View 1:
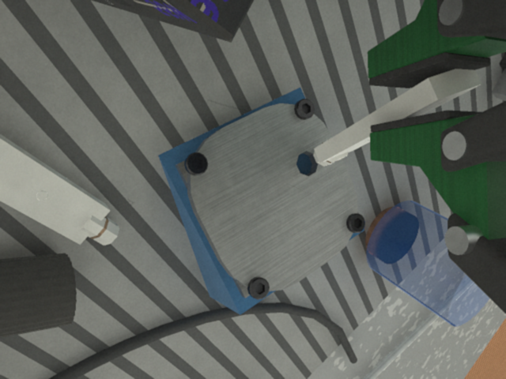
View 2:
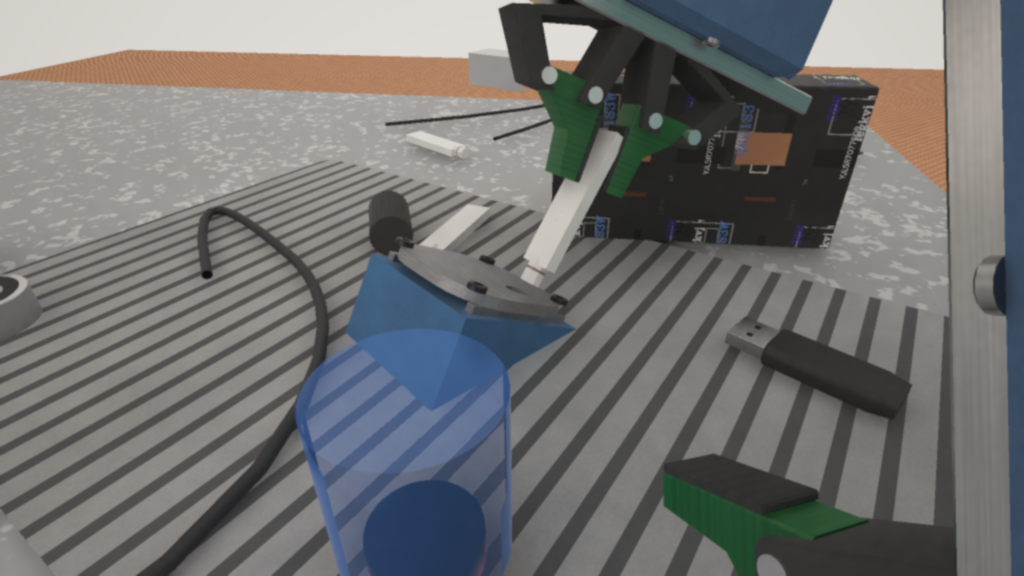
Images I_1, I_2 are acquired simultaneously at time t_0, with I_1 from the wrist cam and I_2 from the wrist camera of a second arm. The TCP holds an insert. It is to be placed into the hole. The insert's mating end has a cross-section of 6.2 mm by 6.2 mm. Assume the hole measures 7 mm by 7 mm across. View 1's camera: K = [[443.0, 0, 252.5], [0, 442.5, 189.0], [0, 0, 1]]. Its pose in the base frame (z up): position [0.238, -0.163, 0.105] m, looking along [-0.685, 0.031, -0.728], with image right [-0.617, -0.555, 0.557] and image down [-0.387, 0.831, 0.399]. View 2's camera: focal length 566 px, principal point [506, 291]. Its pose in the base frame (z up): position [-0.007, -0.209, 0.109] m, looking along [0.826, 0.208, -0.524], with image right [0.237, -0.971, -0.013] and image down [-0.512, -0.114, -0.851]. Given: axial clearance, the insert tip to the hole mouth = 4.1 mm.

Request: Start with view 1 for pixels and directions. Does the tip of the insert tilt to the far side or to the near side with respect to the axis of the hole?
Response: Far side

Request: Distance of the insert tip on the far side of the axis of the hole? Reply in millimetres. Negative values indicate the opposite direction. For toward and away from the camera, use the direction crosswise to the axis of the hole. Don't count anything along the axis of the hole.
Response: 3.3

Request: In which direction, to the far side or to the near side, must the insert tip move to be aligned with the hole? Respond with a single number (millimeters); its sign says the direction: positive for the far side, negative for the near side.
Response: -3.3

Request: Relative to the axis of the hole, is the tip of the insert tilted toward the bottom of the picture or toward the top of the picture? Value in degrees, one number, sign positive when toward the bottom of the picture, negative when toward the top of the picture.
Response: 10

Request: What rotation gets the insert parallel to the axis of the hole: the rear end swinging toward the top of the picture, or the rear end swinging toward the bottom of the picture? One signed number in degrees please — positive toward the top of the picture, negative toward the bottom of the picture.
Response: -10
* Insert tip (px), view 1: [323, 155]
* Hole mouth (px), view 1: [307, 163]
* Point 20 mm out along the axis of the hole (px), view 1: [347, 156]
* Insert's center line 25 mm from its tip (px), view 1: [372, 128]
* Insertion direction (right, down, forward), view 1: [-0.40, 0.04, 0.92]
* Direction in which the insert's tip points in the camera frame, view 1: [-0.32, 0.19, 0.93]
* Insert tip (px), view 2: [529, 282]
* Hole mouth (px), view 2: [516, 290]
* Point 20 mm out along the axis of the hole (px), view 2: [539, 231]
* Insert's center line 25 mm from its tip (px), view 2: [567, 211]
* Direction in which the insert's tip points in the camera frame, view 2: [-0.46, 0.88, 0.06]
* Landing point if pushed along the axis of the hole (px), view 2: [524, 294]
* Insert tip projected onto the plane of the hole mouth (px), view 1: [315, 157]
